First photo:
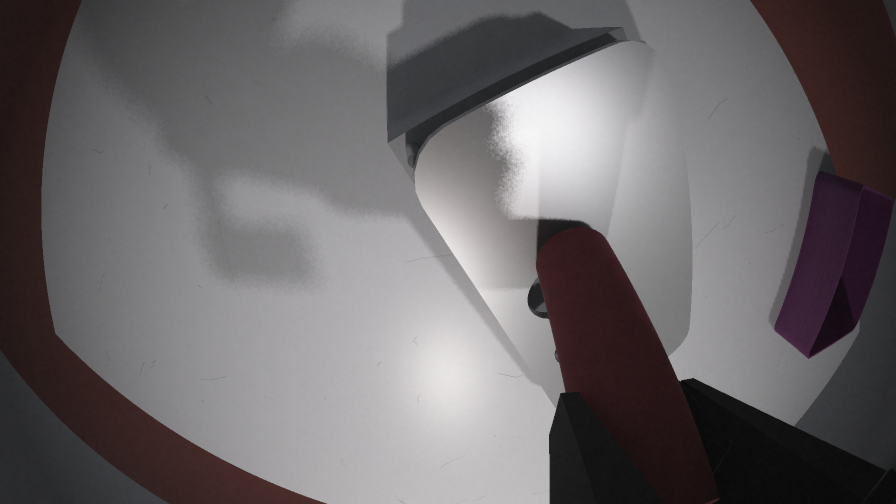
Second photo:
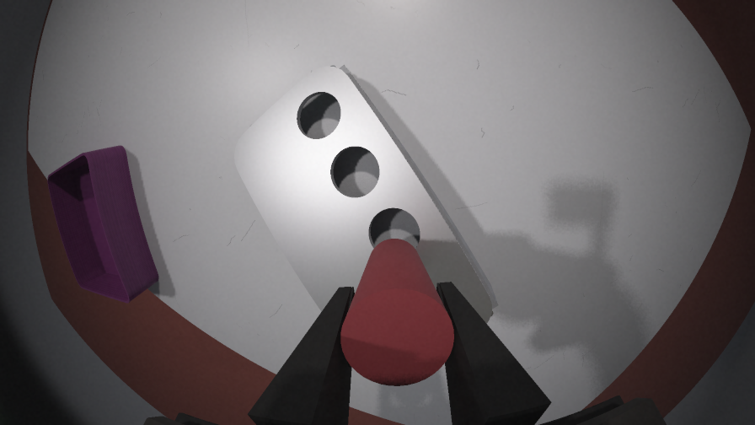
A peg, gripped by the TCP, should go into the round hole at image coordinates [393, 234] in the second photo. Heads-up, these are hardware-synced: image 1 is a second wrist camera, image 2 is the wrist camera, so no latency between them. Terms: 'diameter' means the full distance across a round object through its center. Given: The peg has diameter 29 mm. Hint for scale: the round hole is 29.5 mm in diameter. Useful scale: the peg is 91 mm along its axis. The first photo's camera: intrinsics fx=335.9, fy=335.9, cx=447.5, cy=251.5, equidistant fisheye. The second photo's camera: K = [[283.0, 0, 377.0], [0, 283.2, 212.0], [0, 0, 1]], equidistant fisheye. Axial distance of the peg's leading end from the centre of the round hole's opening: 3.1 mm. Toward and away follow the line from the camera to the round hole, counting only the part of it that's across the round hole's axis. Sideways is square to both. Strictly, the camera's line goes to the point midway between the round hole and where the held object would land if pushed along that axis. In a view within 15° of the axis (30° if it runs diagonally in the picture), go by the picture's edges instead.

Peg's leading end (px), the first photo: (573, 260)
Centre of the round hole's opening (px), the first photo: (561, 291)
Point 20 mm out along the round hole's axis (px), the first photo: (583, 324)
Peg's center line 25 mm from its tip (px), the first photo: (593, 308)
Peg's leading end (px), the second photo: (394, 263)
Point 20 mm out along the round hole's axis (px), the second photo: (386, 242)
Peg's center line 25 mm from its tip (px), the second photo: (394, 275)
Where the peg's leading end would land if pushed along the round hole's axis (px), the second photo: (395, 262)
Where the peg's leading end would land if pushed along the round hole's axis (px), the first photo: (570, 256)
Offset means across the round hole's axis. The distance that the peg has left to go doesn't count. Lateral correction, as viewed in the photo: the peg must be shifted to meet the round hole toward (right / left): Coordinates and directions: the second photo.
Left
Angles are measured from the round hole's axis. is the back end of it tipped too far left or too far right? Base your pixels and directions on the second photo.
right
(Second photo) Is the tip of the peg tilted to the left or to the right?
The tip is tilted to the left.
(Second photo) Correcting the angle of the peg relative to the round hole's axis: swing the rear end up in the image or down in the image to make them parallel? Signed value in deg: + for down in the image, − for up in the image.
5
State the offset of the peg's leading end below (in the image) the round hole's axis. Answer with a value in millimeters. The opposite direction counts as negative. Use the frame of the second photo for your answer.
16.5
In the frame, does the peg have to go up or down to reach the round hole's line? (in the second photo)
It has to go up in the frame.
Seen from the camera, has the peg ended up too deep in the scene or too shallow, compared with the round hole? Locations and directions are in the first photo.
Too shallow
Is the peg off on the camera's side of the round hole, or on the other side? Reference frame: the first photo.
the camera's side
